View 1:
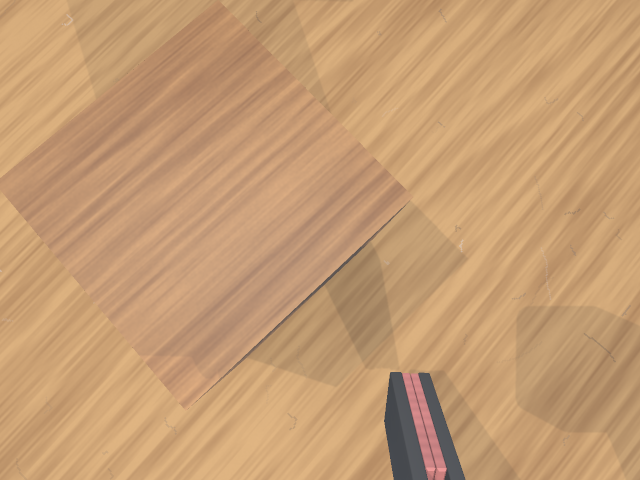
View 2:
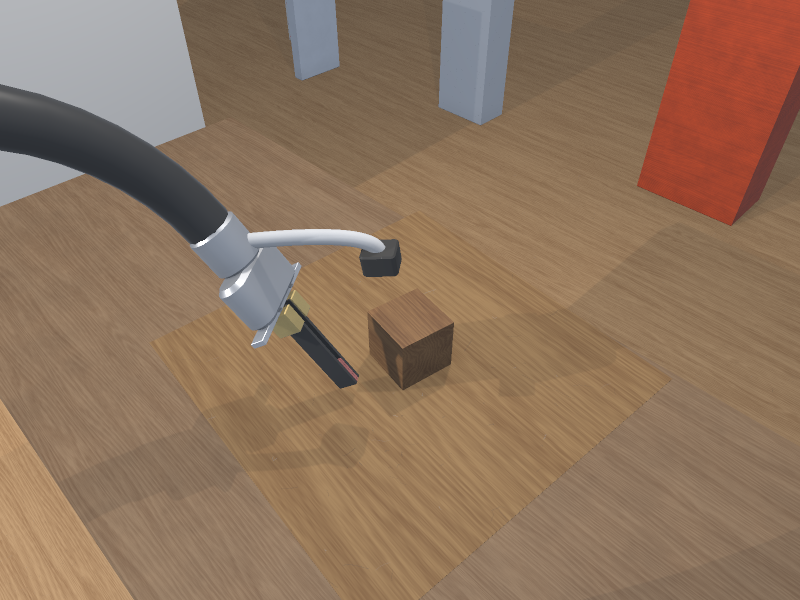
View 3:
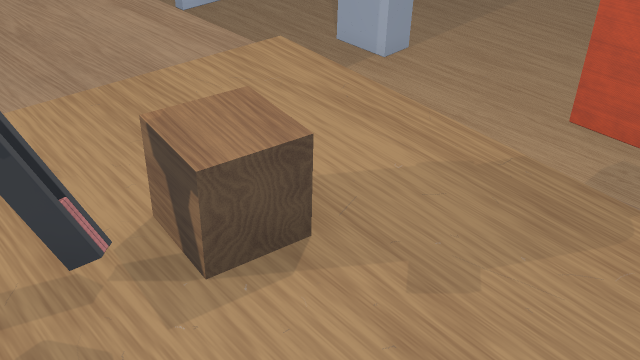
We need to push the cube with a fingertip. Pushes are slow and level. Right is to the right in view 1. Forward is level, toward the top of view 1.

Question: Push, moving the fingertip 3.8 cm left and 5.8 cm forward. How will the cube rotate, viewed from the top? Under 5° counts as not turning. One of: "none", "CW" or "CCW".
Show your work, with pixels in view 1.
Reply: The push goes from (406, 398) to (290, 224).
In view 1, it goes mostly up.
The center of mass is at (235, 218). Projected to the push's height, it's at (247, 228).
The push's line passes right of the center of mass.
Pushing up, right of the center of mass, turns it counterclockwise.
Answer: CCW

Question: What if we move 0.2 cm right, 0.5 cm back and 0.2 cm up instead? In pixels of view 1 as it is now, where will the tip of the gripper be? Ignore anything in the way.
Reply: (413, 416)

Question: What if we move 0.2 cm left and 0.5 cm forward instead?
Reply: (399, 382)

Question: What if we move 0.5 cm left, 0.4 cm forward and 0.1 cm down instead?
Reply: (388, 384)

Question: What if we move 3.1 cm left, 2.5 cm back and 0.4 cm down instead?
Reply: (311, 472)

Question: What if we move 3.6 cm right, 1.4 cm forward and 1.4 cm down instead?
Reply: (495, 347)

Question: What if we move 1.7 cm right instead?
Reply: (457, 398)

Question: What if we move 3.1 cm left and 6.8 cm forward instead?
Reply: (312, 196)
